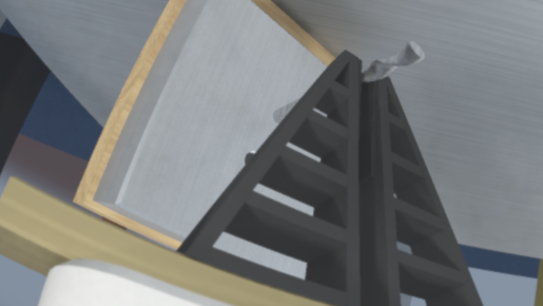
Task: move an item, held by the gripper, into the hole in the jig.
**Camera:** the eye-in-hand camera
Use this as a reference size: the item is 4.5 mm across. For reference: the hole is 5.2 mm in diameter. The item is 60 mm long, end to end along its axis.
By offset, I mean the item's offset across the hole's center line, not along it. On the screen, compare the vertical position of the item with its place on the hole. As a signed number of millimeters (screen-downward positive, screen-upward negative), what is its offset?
-12.0 mm
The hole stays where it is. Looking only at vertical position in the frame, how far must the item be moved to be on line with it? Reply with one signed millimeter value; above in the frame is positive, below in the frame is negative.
-12.0 mm
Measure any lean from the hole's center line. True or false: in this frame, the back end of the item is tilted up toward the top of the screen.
True
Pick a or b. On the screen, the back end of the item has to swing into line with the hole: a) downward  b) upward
a
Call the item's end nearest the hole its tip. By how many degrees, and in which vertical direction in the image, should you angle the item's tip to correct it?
8° up
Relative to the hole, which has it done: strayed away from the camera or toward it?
away
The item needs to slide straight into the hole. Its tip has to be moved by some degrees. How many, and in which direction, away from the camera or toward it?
14 degrees, toward the camera.
